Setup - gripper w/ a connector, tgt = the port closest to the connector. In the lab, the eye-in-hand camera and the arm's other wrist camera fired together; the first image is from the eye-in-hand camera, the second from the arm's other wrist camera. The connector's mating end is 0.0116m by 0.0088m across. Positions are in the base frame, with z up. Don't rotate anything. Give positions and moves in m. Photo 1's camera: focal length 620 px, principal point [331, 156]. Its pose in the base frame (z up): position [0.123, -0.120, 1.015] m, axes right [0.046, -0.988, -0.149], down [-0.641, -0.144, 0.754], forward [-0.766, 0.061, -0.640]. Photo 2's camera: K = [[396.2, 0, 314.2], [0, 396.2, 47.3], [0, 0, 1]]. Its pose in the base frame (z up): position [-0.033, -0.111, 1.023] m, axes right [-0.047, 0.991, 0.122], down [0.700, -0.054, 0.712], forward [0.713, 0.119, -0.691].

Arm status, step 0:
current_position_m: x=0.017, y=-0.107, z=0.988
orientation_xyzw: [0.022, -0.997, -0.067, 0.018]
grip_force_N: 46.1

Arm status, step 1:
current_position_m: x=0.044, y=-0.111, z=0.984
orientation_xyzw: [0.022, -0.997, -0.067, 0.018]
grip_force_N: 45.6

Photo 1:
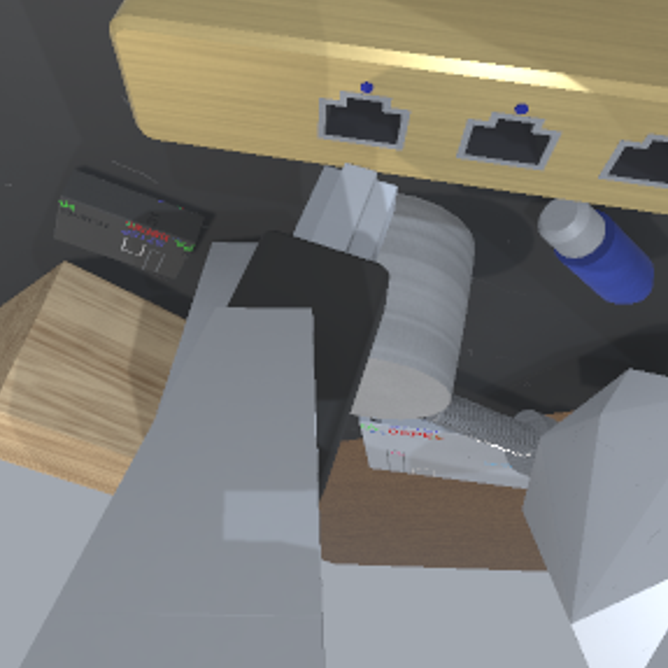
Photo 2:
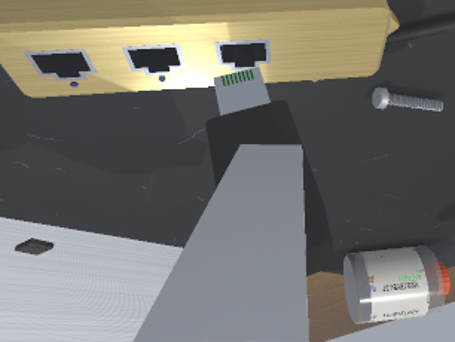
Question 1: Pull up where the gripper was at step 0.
x=0.017, y=-0.107, z=0.988

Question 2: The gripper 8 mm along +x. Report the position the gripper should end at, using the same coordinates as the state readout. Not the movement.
x=0.052, y=-0.111, z=0.984

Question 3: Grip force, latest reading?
45.6 N
